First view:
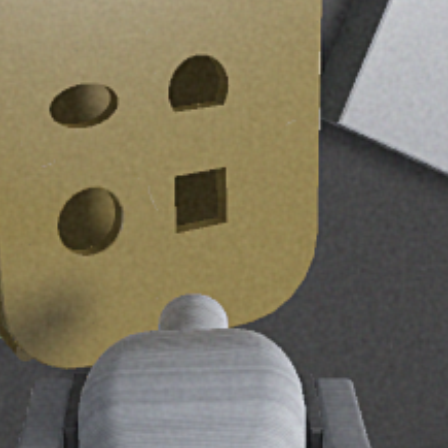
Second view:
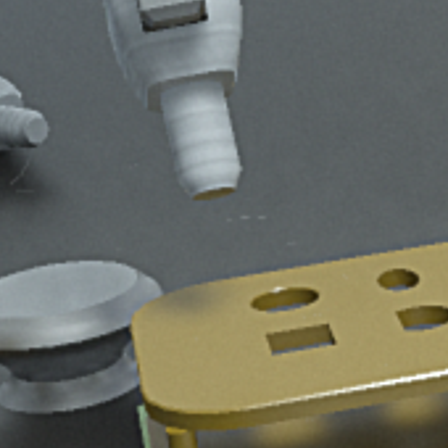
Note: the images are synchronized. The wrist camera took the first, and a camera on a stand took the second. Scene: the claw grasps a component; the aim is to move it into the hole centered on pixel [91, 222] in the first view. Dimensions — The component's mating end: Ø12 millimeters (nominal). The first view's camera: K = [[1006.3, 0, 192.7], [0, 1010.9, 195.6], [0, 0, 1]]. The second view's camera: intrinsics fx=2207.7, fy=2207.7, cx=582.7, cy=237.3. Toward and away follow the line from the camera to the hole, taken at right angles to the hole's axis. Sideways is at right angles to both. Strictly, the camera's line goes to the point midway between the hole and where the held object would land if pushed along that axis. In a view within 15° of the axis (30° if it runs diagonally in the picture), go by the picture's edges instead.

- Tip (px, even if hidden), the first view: [193, 314]
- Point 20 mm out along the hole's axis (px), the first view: [137, 255]
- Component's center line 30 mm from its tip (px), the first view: [193, 408]
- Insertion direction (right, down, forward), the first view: [-0.49, -0.27, 0.83]
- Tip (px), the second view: [214, 193]
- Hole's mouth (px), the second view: [285, 299]
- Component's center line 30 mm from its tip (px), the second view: [180, 45]
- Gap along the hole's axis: 25.7 mm
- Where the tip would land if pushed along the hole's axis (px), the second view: [233, 320]
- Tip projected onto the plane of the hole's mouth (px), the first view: [129, 267]

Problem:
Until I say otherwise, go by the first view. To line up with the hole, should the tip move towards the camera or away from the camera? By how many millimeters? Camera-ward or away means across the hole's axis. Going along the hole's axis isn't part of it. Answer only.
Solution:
Towards, 13.1 mm

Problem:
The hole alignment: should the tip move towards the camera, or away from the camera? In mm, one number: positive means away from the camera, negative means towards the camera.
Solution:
-13.1

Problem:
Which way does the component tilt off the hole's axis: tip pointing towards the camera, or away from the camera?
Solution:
Away

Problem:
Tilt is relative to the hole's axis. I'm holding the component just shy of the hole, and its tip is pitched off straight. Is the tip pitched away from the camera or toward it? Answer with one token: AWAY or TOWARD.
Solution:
AWAY

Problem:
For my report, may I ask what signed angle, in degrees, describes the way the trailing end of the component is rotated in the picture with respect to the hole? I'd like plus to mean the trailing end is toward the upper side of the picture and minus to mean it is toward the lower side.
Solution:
-22°

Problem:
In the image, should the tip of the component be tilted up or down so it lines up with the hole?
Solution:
down

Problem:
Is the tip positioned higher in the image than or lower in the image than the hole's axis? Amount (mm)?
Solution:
Lower, 2.7 mm

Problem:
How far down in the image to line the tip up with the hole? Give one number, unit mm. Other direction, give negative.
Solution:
-2.7

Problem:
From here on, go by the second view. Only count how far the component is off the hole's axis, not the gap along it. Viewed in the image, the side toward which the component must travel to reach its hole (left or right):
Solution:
Right

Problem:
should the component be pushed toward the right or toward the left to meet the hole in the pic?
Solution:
toward the right
